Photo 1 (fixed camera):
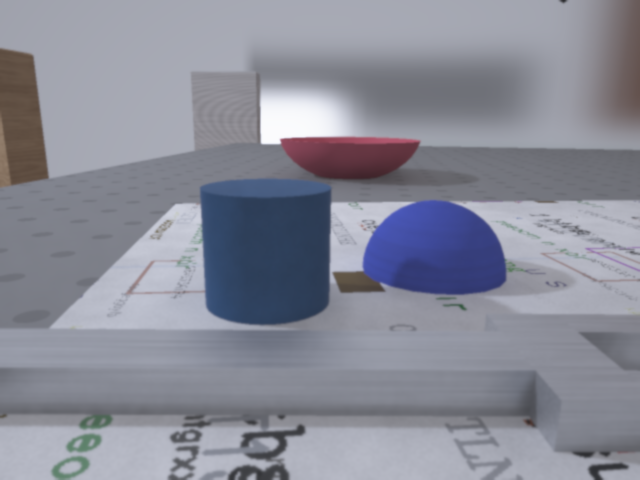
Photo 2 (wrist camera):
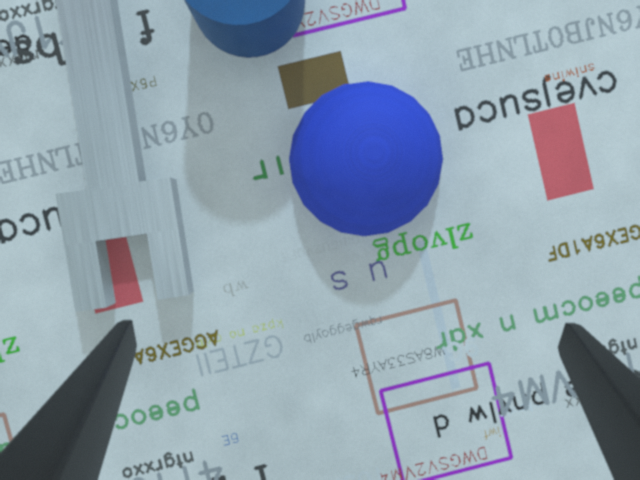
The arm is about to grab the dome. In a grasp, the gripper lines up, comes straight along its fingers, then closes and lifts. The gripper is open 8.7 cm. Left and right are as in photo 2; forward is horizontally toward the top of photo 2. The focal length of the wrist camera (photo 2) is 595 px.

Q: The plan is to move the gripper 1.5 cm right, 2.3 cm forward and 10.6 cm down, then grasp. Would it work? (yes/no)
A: no

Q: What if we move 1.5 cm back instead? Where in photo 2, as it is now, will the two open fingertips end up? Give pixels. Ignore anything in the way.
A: [135, 406] and [559, 407]
